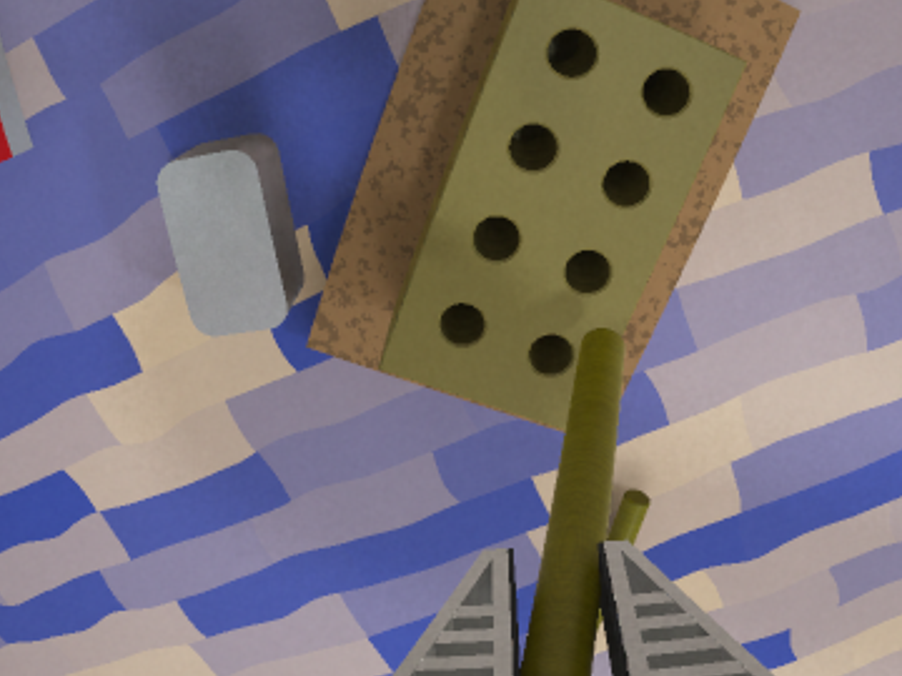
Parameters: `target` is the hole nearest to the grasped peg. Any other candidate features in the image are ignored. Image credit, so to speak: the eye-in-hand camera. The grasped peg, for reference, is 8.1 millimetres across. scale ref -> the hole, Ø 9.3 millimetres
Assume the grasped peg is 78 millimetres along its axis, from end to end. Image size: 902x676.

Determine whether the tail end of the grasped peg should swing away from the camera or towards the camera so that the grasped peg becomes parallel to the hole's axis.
Towards
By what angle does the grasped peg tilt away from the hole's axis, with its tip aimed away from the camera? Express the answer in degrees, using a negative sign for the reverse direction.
-3
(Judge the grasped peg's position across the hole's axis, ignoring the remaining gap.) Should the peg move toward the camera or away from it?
toward
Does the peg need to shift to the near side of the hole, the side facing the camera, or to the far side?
near
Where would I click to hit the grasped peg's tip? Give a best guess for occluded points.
[603, 346]
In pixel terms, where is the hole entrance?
[587, 272]
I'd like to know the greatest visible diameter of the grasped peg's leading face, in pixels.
39
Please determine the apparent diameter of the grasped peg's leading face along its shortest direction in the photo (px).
34
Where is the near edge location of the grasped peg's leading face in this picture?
[597, 329]
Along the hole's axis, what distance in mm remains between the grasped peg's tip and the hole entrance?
23.3 mm
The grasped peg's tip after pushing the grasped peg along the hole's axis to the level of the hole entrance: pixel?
[588, 299]
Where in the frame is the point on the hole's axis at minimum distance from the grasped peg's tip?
[602, 315]
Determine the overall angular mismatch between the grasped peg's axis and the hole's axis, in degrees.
12
